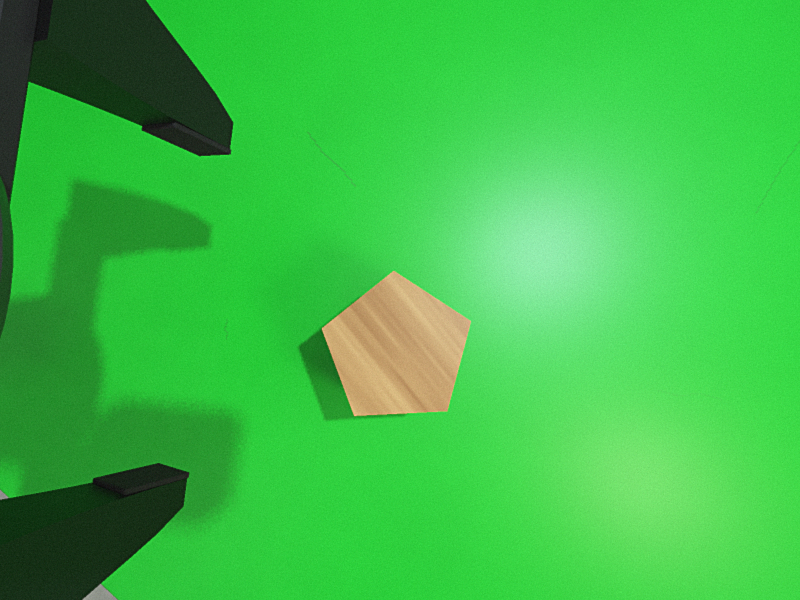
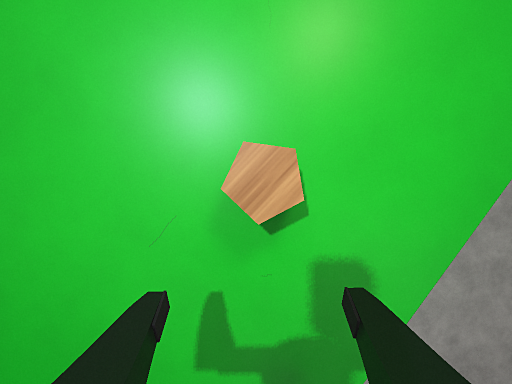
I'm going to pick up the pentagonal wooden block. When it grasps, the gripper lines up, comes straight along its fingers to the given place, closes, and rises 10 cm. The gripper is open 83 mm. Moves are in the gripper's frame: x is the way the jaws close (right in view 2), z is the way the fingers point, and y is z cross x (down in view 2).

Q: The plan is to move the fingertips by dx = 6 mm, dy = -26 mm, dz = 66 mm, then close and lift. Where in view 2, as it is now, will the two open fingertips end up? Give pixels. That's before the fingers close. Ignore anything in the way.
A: [198, 187] and [328, 185]

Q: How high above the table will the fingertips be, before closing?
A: 34 mm

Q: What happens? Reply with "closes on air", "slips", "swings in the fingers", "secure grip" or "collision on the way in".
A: secure grip

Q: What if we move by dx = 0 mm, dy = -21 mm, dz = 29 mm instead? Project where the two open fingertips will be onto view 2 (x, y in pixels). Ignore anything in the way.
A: [176, 225] and [332, 223]

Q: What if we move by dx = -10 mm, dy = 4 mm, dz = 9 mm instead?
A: [154, 290] and [317, 287]

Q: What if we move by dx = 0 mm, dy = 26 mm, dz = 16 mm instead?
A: [182, 308] and [328, 306]

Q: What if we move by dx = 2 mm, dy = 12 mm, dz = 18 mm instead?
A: [184, 288] and [335, 285]

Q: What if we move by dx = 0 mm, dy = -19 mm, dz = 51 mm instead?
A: [185, 208] and [323, 206]

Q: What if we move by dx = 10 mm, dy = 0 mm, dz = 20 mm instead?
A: [197, 268] and [351, 266]

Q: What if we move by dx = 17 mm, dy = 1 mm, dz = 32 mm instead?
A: [212, 254] and [356, 252]
